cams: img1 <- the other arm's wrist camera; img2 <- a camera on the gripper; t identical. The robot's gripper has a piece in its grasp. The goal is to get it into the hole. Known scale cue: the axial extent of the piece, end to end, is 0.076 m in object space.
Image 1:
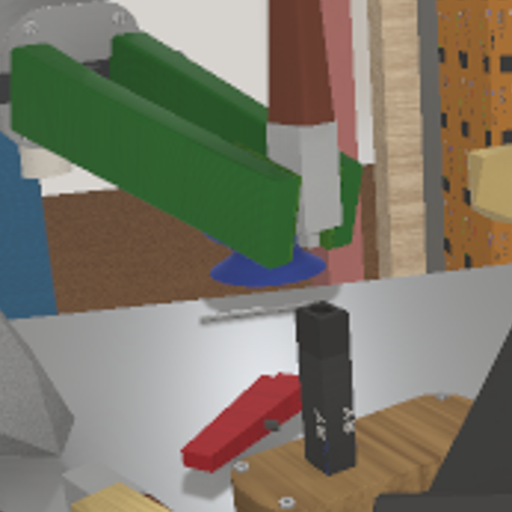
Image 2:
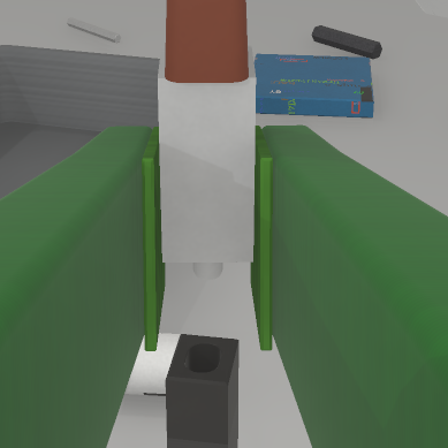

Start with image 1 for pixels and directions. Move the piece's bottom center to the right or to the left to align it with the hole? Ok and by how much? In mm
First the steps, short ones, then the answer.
Bottom at [308, 245], hole at [321, 309]
Gap along the axis ≈ 16.6 mm
Pushed straight in, it lands at [312, 308]
Its miss has a component of 8.5 px to the left
Scale that way ≈ 3.92 px/mm
Offset = 8.5 / 3.92 = 2.2 mm
So: right, 2.2 mm
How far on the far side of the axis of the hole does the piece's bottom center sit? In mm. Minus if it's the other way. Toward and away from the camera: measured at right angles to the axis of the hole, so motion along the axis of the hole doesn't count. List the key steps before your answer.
Image 1: bottom at [308, 245], hole at [321, 309]
Image 2: bottom at [207, 269], hole at [203, 357]
Let g be the gap along the axis, d the offset away from image 1's camera, and s the offset to the right in image 1
s ≈ -2.2 mm
In image 1 it looks 16.1 mm out along the axis: 0.94 g + 0.33 d = 16.1
In image 2 it looks 12.0 mm out along the axis: 0.81 g - 0.44 d + 0.39 s = 12.0
Solving: g = 16.6 mm, d = 1.4 mm
So: 1.4
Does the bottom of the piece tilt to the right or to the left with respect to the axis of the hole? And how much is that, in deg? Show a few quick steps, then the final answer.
Bottom at [308, 245]
50 mm back along its center line: [296, 43]
If it were straight, that would be at [296, 43]
The difference has a component of 0.0 px to the left
At about 4.16 px/mm, that's 0.0 / 4.16 = 0.0 mm
Its back end leans asin(0.0 / 50) = 0° that way
So: 0°
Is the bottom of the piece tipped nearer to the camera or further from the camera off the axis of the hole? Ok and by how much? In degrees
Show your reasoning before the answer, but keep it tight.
If it were straight, the piece would be seen about 75° from end-on
It's seen about 75° from end-on
Its back end leans 75 - 75 = 0°
So: 0°
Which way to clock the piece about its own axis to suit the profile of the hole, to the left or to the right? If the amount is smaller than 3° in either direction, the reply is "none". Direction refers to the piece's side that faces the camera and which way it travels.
left
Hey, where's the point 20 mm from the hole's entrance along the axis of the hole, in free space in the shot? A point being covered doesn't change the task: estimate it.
[316, 232]
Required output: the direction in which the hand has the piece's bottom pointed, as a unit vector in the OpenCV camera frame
[0.05, 0.96, 0.26]
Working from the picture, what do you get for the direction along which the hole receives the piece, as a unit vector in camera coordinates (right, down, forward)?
[0.05, 0.96, 0.26]
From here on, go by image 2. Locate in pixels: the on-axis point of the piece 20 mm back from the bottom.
[207, 139]
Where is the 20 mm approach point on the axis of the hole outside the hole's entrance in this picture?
[202, 239]
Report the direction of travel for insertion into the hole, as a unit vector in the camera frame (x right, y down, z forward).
[0.01, 0.92, 0.38]
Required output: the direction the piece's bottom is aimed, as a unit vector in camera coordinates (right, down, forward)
[0.01, 0.92, 0.38]
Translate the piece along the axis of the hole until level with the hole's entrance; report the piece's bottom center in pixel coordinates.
[208, 366]
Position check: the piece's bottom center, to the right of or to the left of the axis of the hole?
right
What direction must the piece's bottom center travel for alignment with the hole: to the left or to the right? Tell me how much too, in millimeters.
left, 0.8 mm
